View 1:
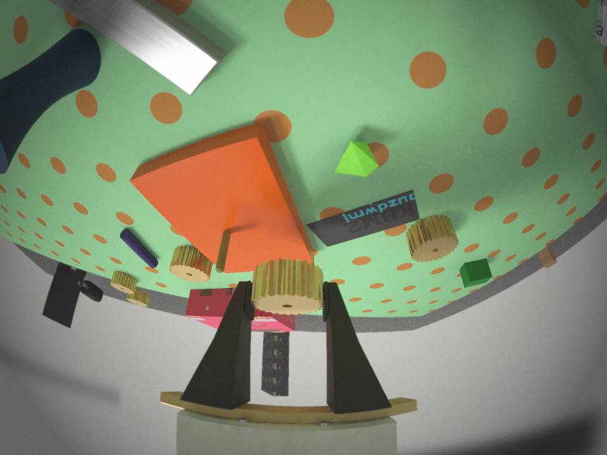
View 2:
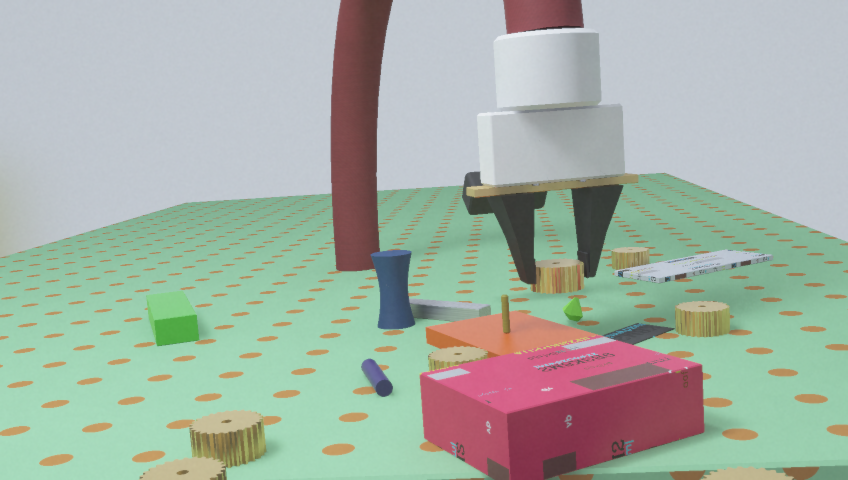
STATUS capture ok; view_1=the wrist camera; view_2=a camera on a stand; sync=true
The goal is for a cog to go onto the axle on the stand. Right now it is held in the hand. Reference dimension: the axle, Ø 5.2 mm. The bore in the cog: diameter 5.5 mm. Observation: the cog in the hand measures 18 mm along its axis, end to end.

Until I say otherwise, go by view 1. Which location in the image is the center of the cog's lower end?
x=288, y=274
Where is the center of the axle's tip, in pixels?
x=219, y=271
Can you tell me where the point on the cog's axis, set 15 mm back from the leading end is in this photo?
x=287, y=300
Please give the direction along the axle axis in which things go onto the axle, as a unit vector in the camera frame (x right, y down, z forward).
[0.00, -0.82, 0.58]
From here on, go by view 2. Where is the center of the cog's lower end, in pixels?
x=557, y=288
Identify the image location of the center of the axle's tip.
x=504, y=294
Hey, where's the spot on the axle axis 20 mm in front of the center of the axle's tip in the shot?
x=502, y=266
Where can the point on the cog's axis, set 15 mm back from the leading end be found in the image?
x=556, y=267
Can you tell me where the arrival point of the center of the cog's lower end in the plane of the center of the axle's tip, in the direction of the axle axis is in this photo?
x=557, y=288
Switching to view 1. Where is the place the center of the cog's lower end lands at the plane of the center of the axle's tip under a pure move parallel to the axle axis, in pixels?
x=288, y=273
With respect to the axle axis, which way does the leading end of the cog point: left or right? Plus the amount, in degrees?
0°
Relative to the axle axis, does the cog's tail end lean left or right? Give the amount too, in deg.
0°
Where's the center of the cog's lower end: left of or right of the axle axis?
Right
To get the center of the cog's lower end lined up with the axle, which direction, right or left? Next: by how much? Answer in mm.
Left, 38.3 mm
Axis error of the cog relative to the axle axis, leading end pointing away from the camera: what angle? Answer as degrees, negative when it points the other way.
0
